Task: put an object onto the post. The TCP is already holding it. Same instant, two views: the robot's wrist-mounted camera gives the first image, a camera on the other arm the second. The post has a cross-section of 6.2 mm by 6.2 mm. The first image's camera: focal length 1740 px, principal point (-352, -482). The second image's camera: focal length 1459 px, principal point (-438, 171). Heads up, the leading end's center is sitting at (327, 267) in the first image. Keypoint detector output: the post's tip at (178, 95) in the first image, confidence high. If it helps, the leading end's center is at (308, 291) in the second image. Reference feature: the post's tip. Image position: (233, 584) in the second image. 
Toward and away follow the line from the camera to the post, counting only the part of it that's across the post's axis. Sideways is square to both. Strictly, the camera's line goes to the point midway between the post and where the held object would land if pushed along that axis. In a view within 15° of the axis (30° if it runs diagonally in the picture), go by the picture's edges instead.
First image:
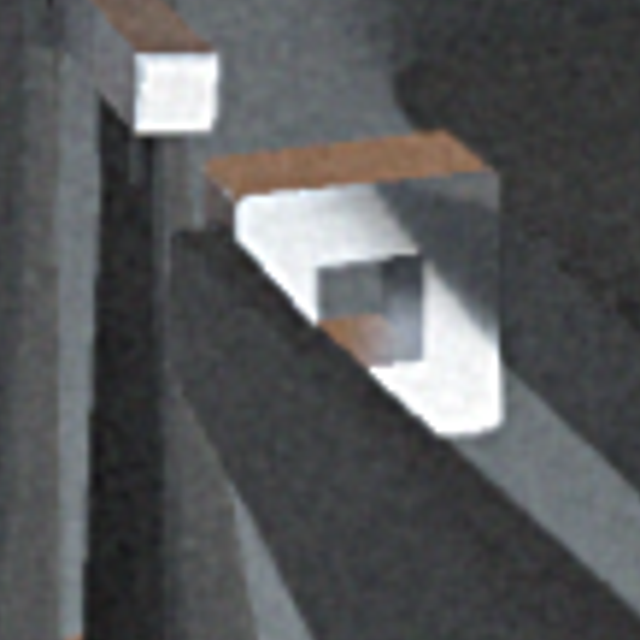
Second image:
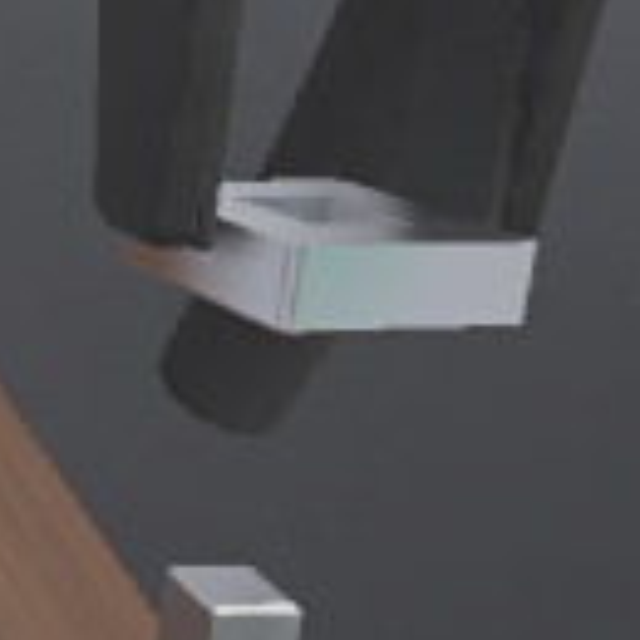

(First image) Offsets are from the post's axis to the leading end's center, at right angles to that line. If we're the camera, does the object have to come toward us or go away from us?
toward us
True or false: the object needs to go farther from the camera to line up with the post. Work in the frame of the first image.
False
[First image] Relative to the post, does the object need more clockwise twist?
Yes.
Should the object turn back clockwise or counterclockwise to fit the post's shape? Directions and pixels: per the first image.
clockwise
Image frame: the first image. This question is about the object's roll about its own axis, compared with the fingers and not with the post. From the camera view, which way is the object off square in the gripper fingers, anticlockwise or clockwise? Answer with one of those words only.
anticlockwise
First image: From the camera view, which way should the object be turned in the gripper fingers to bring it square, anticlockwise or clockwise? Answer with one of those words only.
clockwise
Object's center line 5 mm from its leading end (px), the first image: (367, 310)
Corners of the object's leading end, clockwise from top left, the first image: (199, 156), (449, 128), (451, 374), (205, 406)
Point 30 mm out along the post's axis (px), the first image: (384, 314)
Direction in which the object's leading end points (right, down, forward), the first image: [-0.11, -0.11, 0.99]
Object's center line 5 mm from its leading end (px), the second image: (319, 215)
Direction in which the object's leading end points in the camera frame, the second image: [-0.04, 0.98, 0.21]
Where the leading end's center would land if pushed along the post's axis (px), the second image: (262, 597)
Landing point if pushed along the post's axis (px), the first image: (189, 118)
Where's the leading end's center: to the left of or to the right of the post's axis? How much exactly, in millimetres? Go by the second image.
Right, 1.9 mm
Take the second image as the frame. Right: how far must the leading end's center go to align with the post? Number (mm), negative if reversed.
-1.9
